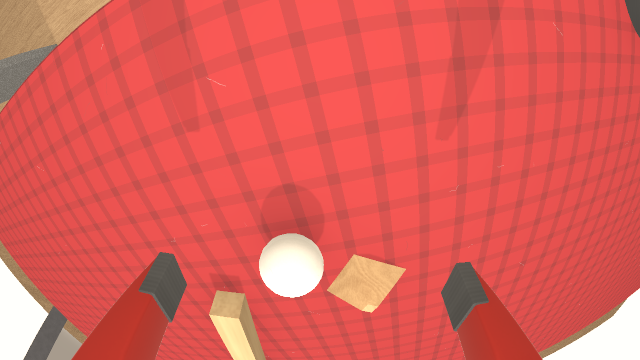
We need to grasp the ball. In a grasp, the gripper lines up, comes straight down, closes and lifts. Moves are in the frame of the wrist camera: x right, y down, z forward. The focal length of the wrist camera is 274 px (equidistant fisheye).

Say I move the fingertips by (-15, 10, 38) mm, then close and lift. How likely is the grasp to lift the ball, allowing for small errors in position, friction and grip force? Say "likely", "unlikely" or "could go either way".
could go either way
